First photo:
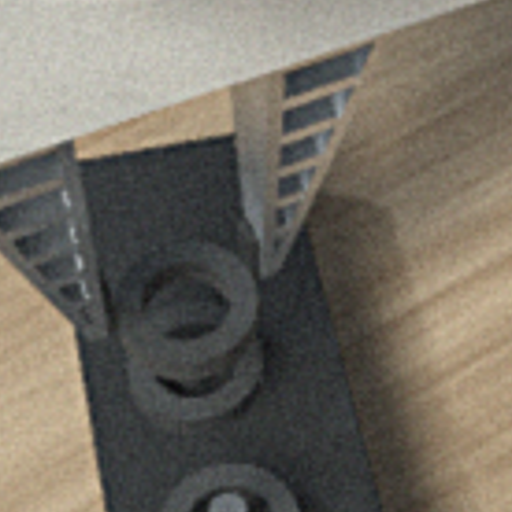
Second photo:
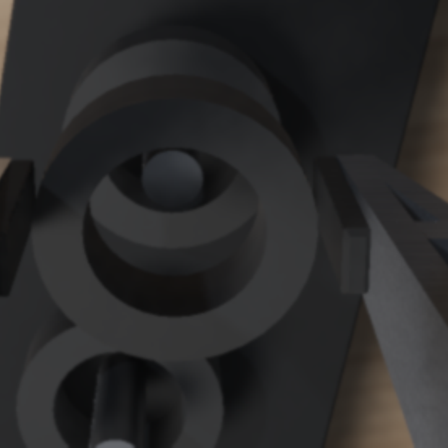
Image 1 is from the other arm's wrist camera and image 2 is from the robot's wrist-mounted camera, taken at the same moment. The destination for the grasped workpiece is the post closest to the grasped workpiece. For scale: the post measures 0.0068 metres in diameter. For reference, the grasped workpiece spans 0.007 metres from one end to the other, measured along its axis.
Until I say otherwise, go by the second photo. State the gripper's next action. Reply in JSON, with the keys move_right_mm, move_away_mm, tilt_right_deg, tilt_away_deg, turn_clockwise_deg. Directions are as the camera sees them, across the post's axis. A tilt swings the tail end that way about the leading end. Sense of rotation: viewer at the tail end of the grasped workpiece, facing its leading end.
{"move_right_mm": -0.2, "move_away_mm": 0.9, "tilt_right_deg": 0, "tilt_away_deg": 0, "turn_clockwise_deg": 0}
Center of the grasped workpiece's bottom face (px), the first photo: [188, 319]
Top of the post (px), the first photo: [191, 338]
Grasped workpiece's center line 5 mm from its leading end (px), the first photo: [186, 306]
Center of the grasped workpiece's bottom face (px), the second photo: [174, 198]
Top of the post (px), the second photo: [172, 179]
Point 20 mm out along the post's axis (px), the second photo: [173, 279]
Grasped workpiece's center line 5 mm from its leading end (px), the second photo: [174, 222]
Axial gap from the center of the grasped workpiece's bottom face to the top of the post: 7 mm
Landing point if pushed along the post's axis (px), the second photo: [173, 171]
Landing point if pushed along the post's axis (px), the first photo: [190, 334]
